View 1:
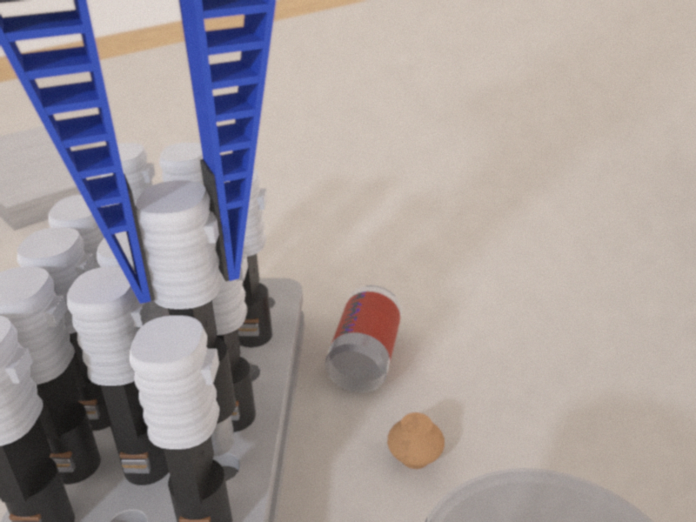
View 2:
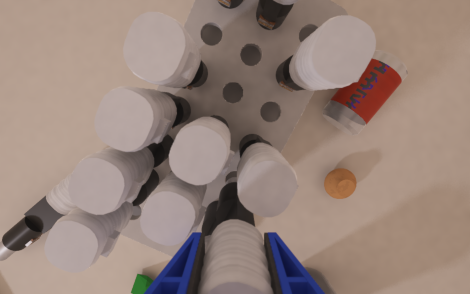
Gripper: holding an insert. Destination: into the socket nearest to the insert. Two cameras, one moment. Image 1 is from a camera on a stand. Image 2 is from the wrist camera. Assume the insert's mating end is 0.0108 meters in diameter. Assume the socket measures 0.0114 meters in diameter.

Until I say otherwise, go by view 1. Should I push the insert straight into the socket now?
Yes. It's lined up and straight, so push it straight in.
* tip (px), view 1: (216, 443)
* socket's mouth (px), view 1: (221, 467)
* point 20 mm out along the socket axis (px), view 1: (213, 421)
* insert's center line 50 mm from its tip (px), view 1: (192, 311)
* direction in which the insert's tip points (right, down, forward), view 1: [0.03, 0.85, 0.53]
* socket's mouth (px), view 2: (235, 180)
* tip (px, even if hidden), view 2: (235, 186)
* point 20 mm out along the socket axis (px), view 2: (235, 193)
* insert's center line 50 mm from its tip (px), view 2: (234, 235)
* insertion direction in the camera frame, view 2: [0.00, -0.18, 0.98]
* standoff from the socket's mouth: 10.6 mm
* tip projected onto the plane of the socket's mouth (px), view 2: (234, 180)
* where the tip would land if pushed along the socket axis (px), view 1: (221, 467)
